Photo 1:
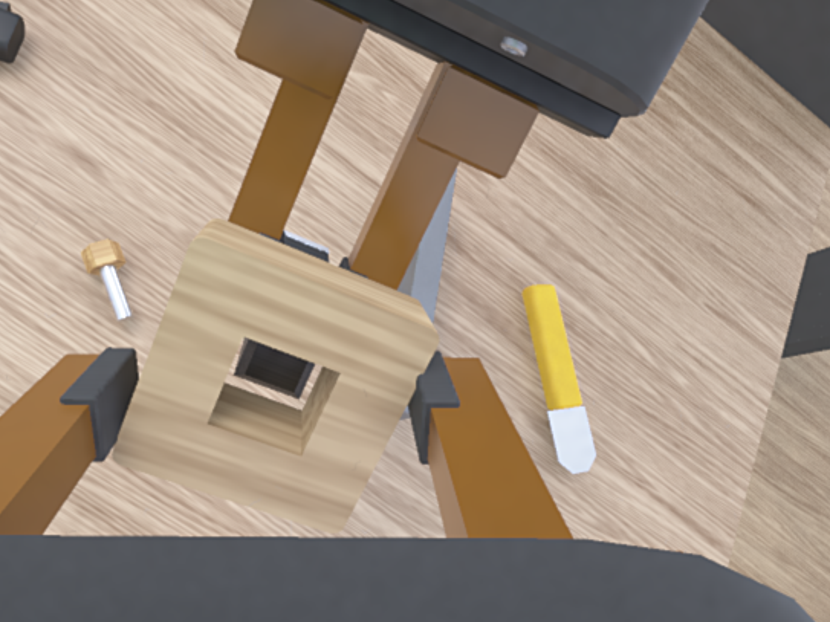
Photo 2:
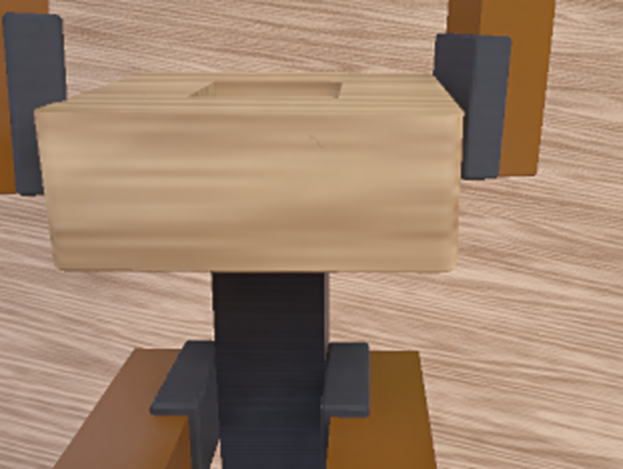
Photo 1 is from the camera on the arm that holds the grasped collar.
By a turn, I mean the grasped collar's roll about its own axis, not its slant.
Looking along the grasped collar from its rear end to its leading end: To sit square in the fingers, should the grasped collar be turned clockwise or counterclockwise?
counterclockwise
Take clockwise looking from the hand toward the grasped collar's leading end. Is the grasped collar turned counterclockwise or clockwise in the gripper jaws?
clockwise
